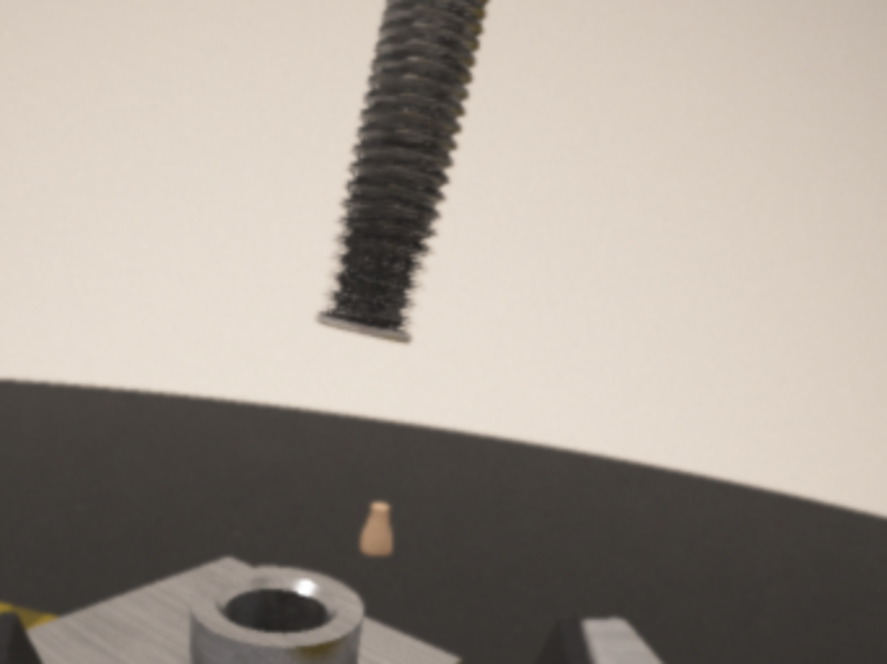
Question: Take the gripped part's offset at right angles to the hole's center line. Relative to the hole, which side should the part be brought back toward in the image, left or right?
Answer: Left

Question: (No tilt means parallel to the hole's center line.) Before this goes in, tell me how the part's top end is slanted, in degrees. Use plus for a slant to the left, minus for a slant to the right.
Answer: -8°

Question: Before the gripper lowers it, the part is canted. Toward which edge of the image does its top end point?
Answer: Right

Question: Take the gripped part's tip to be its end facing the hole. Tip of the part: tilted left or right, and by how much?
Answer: Left by 8°

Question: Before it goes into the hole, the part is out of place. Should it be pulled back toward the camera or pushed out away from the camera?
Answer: Pulled back

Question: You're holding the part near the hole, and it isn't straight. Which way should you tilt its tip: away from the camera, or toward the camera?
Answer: away

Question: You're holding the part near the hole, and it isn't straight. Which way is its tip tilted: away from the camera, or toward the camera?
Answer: toward

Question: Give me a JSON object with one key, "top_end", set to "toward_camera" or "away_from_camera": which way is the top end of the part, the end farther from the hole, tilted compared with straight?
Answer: {"top_end": "away_from_camera"}
